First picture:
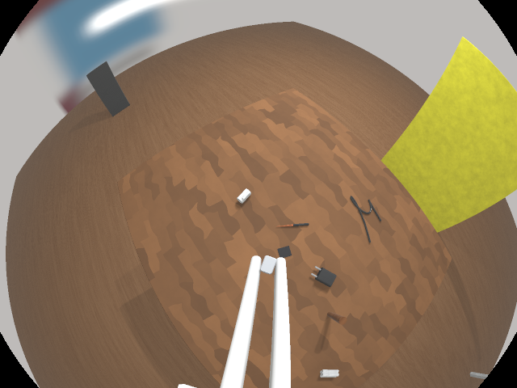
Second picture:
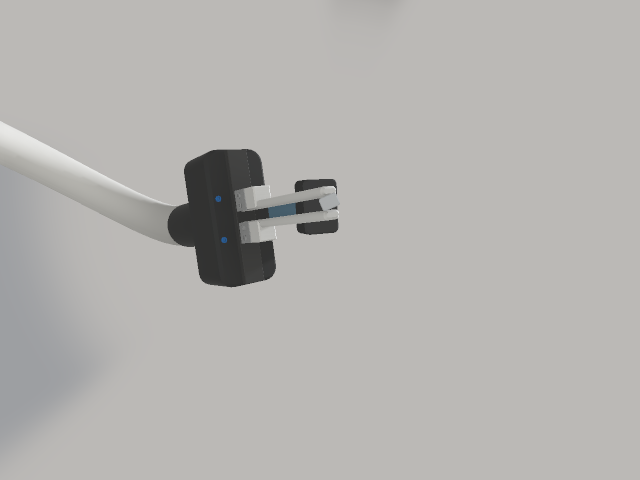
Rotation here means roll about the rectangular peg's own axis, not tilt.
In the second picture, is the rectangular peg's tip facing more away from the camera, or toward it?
Toward
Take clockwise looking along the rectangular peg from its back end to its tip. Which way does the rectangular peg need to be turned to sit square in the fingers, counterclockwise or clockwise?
Counterclockwise
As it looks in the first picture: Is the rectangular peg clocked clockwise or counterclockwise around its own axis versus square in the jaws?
Clockwise
